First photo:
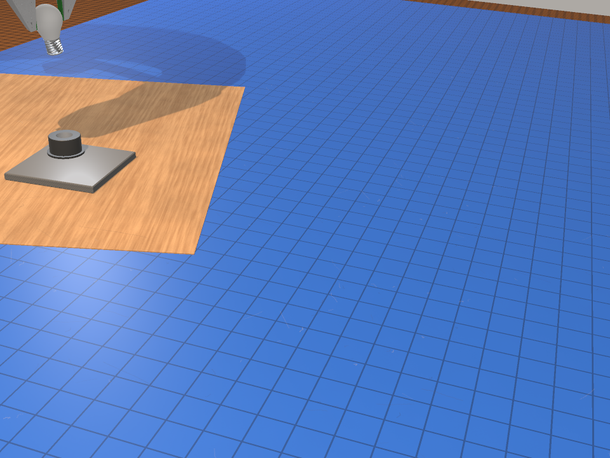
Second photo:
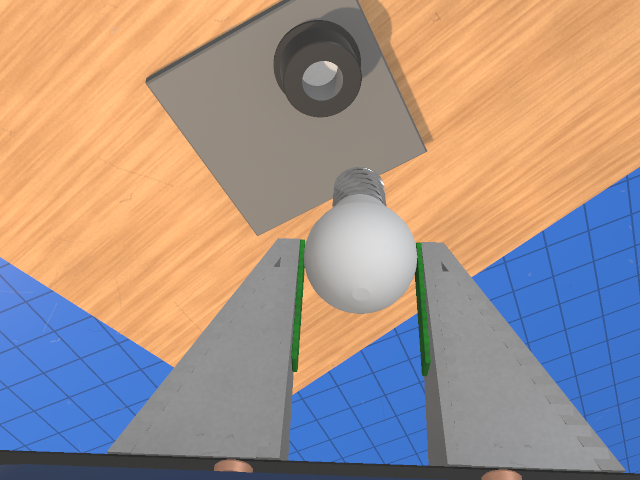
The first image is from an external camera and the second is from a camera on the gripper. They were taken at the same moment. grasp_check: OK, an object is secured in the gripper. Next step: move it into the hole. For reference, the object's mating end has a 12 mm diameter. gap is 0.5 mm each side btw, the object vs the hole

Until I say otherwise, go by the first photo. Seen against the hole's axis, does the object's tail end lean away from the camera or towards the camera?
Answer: Towards
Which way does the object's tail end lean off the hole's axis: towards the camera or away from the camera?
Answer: Towards
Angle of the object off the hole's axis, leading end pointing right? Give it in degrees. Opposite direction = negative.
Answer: 8
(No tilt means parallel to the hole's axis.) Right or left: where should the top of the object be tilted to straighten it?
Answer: right
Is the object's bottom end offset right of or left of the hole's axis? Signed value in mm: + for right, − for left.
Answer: -1
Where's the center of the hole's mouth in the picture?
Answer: [64, 135]
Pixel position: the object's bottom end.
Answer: [55, 52]
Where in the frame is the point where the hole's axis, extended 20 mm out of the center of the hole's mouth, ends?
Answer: [61, 111]
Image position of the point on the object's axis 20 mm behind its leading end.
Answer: [48, 27]
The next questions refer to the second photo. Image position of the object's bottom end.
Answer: [358, 188]
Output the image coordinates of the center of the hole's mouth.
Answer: [322, 81]
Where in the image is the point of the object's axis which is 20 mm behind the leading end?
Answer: [359, 240]
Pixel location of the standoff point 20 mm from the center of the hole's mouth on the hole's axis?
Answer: [331, 107]
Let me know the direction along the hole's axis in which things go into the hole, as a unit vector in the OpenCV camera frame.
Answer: [-0.12, -0.58, 0.80]
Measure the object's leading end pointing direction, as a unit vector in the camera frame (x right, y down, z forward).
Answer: [0.04, -0.59, 0.80]
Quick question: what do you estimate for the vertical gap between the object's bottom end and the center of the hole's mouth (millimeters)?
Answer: 66
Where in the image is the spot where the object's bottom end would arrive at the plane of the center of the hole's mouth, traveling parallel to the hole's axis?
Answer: [322, 78]
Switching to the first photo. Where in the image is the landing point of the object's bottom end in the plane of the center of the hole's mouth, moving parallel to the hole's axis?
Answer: [63, 134]
